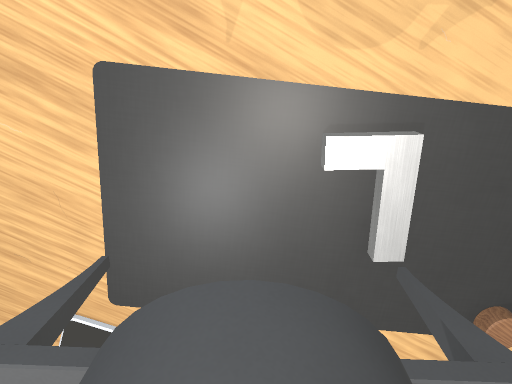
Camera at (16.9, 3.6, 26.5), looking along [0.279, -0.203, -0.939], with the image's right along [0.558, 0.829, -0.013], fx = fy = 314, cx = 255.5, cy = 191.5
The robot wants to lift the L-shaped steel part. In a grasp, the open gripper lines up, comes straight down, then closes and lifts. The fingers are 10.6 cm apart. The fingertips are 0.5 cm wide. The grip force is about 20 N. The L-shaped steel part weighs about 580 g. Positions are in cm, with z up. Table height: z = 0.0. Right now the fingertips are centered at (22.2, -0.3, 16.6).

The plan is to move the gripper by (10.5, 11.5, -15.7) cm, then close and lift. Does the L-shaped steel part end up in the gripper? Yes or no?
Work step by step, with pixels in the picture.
Open fingertips: (374, 184) and (498, 188)
Their height above the table: 0.8 cm
Way in: clear.
The fingers overlap it by 0.8 cm from their tips.
Width at the pads: 2.7 cm
Once gripped, the pads press on it head-on.
Weight: about 580 g
Center of mass: (381, 185), 1.2 cm horizontally from the middle of where it's gripped
The pads can hold that.
Answer: Yes
